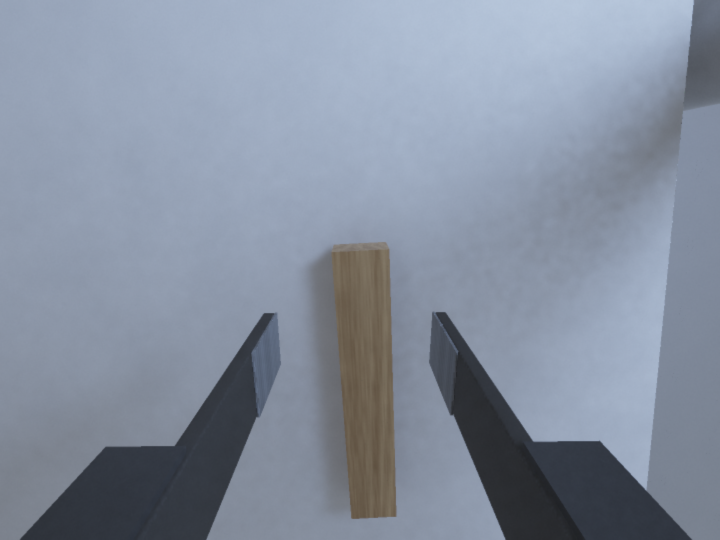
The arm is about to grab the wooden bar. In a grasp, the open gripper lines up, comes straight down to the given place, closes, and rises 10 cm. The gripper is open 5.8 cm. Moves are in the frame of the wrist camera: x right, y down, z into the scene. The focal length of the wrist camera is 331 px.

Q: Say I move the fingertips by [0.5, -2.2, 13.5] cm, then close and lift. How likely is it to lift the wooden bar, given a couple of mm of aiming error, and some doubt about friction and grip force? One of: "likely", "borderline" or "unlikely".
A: likely

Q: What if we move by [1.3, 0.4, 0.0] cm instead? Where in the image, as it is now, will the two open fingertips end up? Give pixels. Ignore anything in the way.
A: [312, 350] and [463, 348]

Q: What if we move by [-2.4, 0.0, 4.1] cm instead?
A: [252, 321] and [367, 320]

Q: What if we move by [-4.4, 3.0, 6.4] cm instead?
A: [229, 367] and [330, 366]

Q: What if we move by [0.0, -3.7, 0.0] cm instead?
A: [279, 241] and [430, 241]
